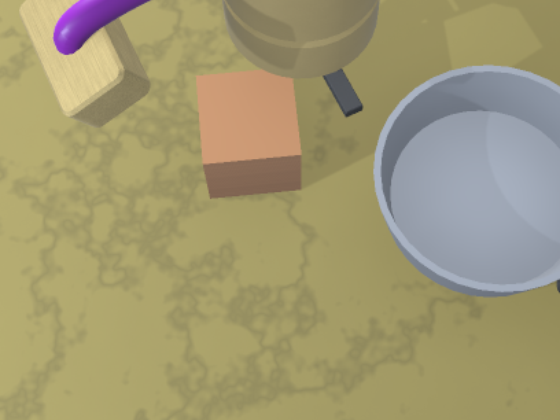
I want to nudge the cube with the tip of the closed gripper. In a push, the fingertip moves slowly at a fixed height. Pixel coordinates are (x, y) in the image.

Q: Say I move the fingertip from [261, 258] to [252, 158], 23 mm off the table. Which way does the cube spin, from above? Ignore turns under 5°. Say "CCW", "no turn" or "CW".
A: no turn
